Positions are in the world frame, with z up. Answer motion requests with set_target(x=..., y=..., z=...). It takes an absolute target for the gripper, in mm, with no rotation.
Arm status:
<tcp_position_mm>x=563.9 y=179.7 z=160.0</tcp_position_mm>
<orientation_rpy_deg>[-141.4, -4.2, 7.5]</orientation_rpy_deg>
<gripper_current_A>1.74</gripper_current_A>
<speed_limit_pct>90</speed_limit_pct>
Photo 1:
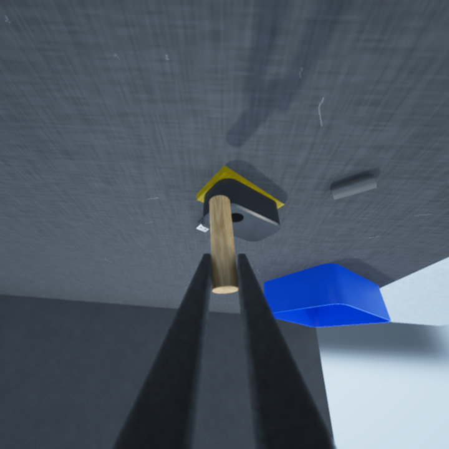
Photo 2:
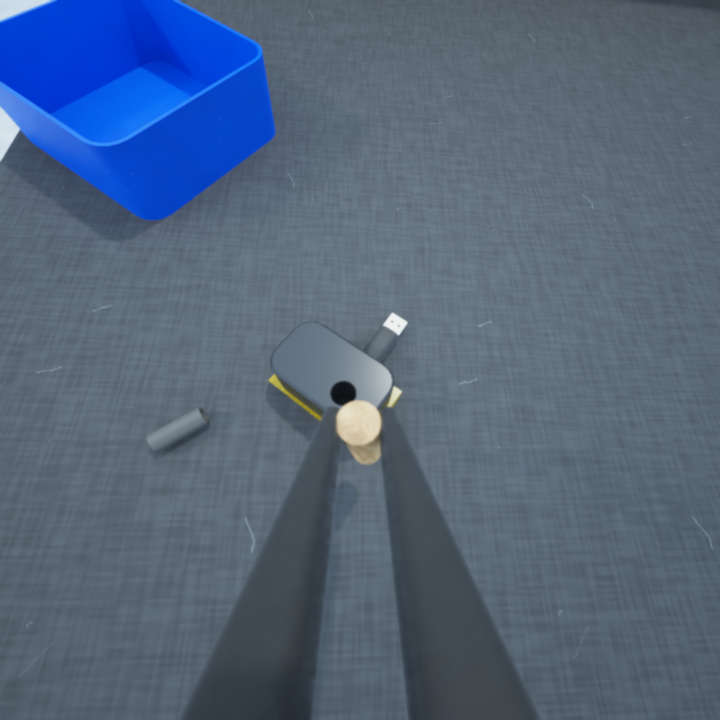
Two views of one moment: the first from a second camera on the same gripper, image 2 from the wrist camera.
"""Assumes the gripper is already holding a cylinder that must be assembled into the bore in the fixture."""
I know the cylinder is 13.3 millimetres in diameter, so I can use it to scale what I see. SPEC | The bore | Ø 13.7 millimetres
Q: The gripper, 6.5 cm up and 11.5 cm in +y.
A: set_target(x=563.9, y=294.7, z=225.0)
